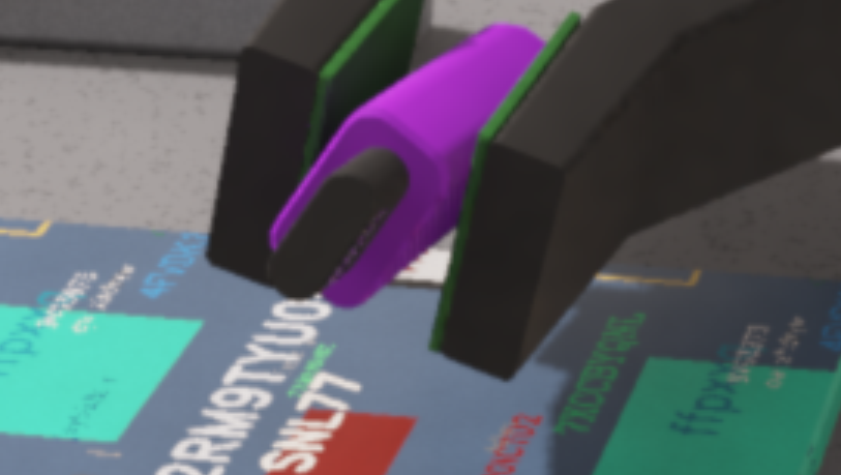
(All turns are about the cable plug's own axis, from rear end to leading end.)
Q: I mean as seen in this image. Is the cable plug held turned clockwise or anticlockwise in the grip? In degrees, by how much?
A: Clockwise, 19 deg

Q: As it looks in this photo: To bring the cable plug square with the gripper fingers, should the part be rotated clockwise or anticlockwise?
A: Anticlockwise

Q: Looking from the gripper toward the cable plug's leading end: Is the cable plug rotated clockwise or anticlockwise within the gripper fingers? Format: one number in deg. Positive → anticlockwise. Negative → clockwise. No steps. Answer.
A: 19
